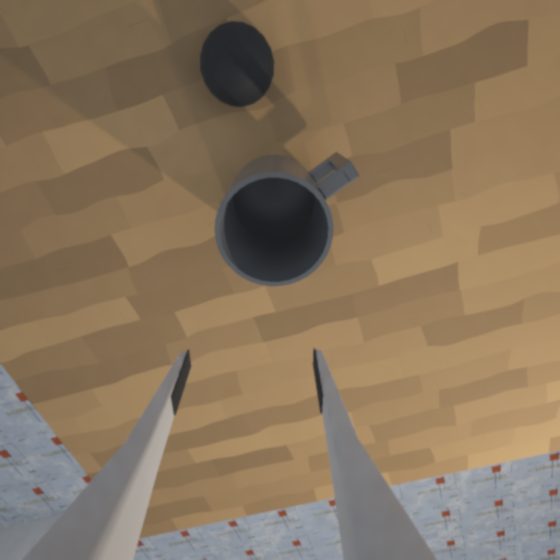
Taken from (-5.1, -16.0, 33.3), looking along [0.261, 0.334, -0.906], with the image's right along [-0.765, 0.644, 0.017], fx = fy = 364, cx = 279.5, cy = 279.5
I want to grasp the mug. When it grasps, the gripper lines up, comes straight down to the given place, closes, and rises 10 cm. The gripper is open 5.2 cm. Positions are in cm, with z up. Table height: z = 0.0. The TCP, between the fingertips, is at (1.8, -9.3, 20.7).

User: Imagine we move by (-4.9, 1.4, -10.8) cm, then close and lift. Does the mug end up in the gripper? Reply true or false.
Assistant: false

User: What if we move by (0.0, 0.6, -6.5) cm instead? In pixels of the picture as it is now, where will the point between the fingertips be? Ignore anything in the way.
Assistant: (264, 295)

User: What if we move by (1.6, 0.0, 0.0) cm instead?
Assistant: (224, 376)
